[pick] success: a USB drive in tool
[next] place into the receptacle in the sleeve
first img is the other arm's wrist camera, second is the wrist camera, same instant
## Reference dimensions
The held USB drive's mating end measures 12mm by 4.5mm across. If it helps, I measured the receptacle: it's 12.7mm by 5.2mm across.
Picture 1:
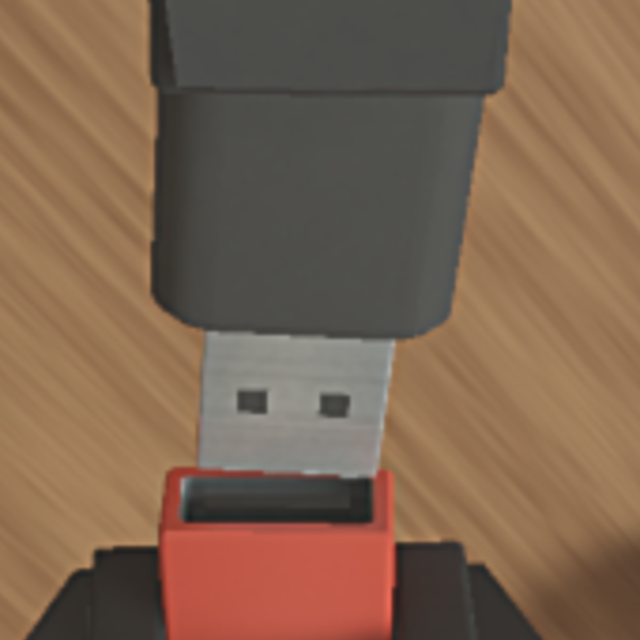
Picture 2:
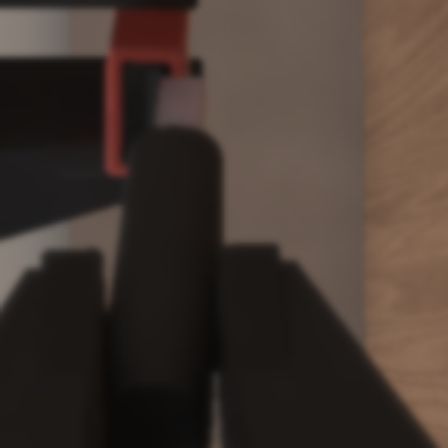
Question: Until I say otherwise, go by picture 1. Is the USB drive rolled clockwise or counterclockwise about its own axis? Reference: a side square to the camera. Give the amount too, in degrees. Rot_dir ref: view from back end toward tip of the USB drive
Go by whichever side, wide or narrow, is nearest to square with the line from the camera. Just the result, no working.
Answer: 5° counterclockwise

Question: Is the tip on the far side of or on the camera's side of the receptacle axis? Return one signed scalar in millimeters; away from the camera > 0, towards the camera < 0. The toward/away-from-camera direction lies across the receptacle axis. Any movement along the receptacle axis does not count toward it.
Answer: 4.1

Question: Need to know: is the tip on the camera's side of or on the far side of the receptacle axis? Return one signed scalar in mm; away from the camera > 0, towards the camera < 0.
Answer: 4.1

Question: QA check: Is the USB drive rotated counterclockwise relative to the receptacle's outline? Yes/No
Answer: Yes

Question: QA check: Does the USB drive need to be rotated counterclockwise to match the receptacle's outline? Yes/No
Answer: No

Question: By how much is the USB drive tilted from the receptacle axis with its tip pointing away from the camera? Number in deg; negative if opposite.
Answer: 1
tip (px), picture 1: (285, 454)
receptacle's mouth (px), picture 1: (277, 499)
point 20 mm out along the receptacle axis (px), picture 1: (272, 225)
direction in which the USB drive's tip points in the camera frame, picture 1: [-0.07, 0.74, 0.67]
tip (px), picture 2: (184, 124)
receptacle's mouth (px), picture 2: (145, 115)
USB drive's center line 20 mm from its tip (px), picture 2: (172, 255)
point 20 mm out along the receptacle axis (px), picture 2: (131, 229)
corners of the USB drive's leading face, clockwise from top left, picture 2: (160, 75), (206, 76), (207, 171), (163, 170)
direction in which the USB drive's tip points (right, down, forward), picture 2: [0.09, -0.69, 0.72]
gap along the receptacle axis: 0.7 mm
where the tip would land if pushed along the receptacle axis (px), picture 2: (184, 120)
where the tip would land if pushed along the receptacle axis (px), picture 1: (285, 462)

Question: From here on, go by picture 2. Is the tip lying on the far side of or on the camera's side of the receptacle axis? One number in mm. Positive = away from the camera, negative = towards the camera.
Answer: 0.2

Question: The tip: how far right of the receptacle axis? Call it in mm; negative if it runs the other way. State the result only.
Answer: 4.1

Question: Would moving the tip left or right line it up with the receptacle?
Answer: left

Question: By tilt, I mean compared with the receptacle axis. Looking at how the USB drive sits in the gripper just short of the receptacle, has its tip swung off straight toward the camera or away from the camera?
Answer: Its tip has swung 5° toward the camera.

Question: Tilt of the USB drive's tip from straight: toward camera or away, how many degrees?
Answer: Toward, 5°
